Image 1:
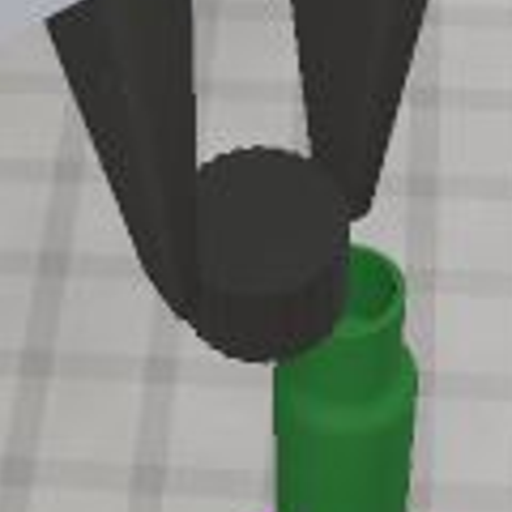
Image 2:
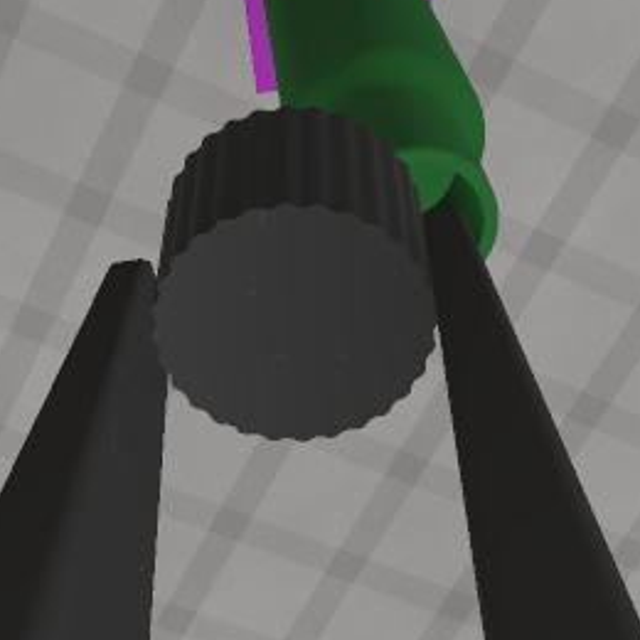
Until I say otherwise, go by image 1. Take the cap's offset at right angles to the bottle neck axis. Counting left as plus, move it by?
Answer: -12.2 mm
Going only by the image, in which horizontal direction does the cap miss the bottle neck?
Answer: Leftward
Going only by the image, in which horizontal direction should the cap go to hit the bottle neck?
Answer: Rightward
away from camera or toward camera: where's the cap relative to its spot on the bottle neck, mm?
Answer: toward camera, 2.7 mm
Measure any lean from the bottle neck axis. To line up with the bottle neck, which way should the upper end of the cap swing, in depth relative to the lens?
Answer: Away from the lens
